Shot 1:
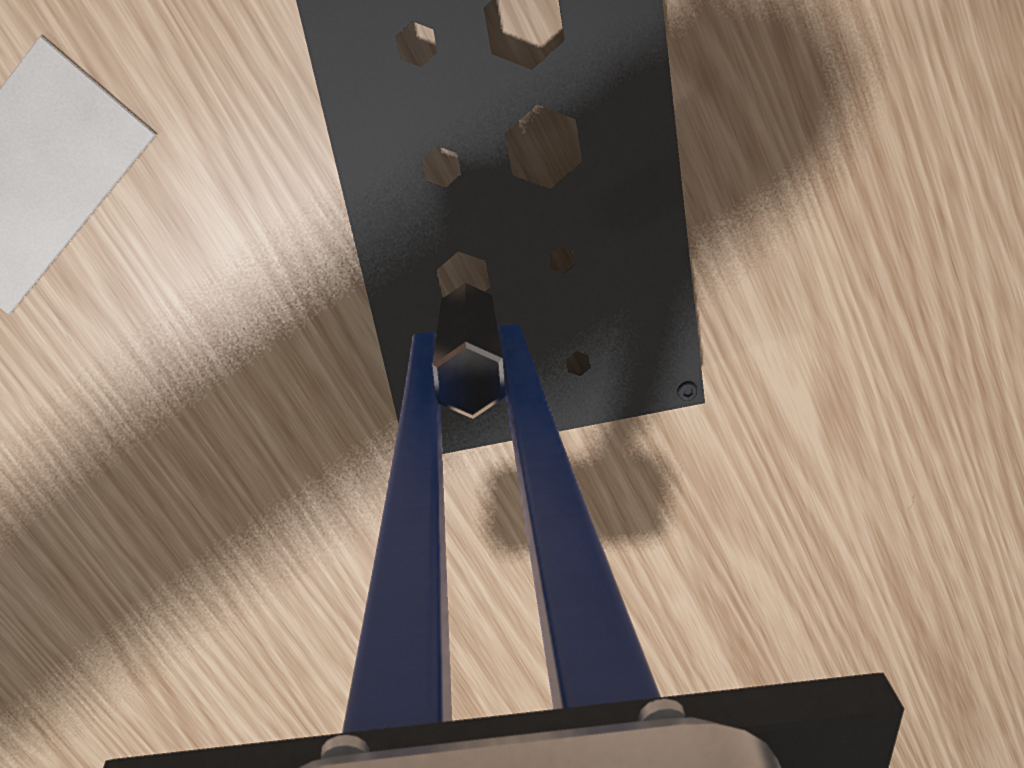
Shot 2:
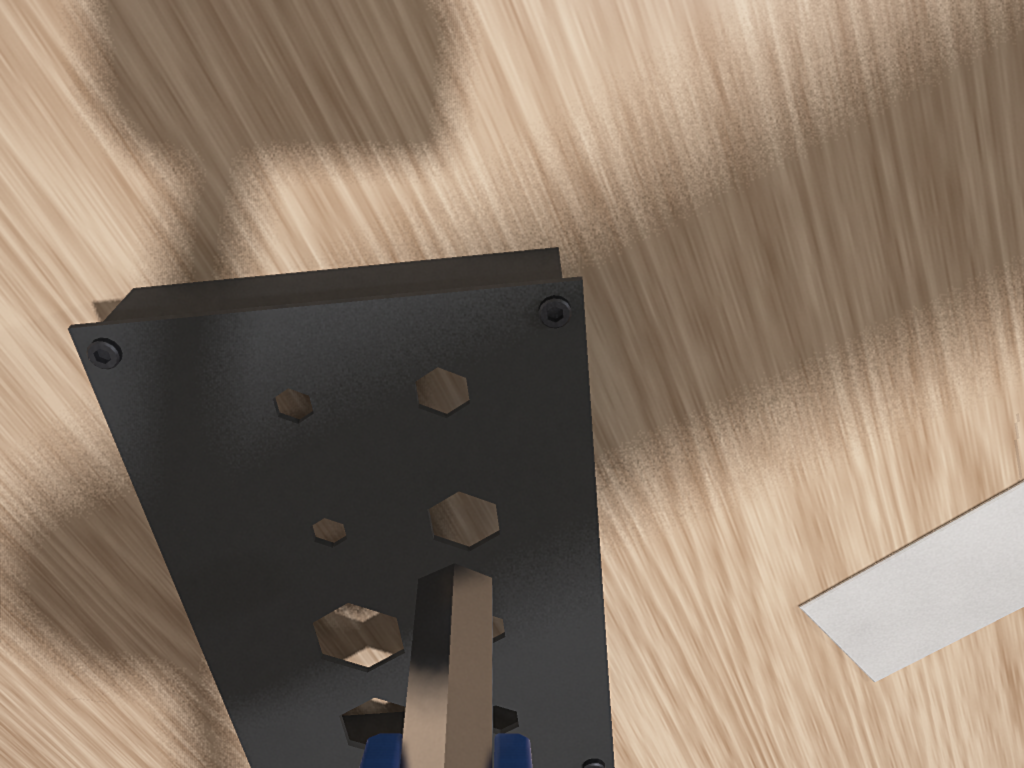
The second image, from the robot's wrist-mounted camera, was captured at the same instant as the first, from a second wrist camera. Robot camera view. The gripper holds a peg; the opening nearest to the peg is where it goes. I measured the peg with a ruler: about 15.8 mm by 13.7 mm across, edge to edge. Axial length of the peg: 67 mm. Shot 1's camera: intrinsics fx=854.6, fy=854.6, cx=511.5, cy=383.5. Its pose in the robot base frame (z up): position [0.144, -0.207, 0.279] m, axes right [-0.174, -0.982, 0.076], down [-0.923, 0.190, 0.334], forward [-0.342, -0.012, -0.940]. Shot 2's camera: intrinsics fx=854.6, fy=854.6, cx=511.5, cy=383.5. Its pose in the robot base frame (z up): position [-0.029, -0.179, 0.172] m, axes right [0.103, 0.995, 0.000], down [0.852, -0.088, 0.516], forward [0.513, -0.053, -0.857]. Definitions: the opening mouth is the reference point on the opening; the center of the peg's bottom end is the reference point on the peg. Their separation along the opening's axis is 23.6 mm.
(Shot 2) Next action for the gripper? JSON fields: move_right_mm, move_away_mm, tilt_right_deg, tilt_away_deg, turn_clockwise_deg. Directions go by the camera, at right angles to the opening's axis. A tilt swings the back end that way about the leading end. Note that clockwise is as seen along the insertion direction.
{"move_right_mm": 0.6, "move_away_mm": 3.4, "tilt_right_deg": -1, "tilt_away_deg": -3, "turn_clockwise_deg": -6}
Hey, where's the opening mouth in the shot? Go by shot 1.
[463, 279]
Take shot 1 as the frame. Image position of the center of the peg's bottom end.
[467, 310]
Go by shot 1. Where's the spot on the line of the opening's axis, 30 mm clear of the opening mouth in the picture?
[466, 304]
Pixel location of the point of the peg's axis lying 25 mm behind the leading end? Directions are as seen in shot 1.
[468, 332]
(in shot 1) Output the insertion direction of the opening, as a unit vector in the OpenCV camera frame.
[-0.08, -0.33, 0.94]
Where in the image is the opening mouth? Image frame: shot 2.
[464, 522]
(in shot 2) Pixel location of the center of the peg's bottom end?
[456, 589]
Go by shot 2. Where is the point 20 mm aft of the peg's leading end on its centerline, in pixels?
[451, 679]
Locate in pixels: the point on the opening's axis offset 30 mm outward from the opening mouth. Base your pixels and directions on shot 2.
[456, 628]
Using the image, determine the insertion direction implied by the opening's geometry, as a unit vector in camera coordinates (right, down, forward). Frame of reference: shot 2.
[0.00, -0.52, 0.86]
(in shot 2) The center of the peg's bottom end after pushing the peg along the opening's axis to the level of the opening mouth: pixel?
[462, 509]
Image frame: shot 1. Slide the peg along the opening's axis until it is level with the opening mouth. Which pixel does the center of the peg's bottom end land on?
[465, 290]
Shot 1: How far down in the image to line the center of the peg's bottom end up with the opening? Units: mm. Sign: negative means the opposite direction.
-3.4
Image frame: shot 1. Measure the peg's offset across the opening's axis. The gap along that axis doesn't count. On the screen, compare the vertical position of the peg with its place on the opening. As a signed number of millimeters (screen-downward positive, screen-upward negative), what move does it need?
-3.4 mm
